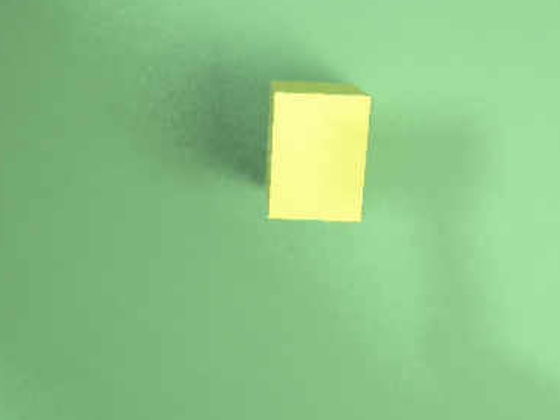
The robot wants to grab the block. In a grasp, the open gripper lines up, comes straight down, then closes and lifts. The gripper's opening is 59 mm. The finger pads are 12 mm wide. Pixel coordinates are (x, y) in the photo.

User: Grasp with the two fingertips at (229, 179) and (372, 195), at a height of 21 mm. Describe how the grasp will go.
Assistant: It's held firmly, and lifts cleanly.
